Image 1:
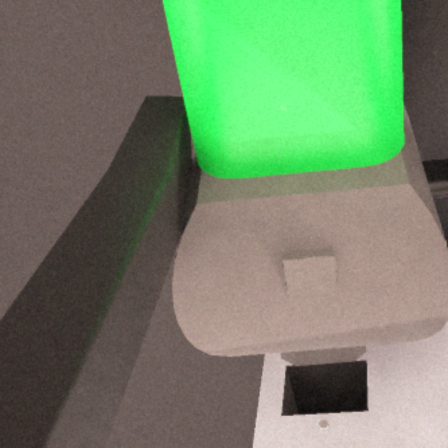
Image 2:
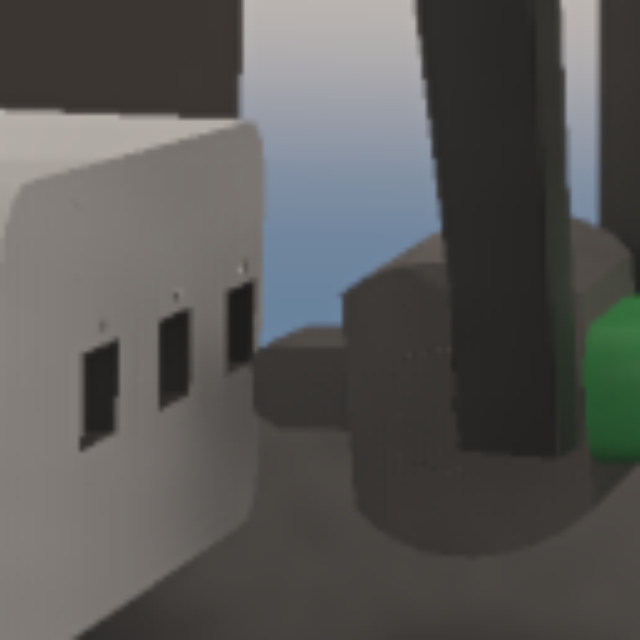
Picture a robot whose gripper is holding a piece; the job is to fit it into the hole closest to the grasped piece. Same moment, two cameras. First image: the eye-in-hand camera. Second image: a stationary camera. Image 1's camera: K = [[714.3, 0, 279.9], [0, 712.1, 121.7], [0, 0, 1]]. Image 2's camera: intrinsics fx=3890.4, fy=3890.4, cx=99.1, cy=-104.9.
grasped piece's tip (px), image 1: [323, 346]
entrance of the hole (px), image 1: [325, 387]
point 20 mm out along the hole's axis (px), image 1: [309, 319]
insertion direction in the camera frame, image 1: [0.19, 0.86, 0.47]
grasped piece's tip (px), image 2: [265, 376]
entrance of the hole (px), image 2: [240, 327]
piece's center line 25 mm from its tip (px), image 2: [417, 376]
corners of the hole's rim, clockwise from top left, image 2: [226, 290], [255, 278], [253, 362], [225, 376]
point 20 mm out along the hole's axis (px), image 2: [363, 334]
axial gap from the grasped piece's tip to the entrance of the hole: 4.3 mm
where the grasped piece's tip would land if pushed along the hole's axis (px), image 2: [238, 374]
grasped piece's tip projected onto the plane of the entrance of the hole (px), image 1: [326, 360]

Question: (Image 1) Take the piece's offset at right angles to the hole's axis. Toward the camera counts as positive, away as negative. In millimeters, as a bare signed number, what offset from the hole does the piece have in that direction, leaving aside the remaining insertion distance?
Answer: -7.3

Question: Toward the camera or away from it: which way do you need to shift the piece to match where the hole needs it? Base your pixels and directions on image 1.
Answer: Toward

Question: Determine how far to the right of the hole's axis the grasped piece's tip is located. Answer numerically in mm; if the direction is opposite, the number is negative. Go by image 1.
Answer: +1.6

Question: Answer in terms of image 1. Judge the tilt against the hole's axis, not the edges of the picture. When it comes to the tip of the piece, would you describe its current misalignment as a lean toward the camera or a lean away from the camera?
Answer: Away

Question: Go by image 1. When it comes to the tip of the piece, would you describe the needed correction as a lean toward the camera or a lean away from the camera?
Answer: Toward

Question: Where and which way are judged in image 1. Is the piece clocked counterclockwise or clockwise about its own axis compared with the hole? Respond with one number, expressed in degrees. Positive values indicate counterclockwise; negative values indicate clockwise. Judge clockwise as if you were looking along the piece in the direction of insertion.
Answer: +5

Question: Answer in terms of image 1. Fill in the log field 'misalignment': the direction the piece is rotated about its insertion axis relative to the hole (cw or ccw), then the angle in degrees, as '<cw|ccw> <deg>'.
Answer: ccw 5
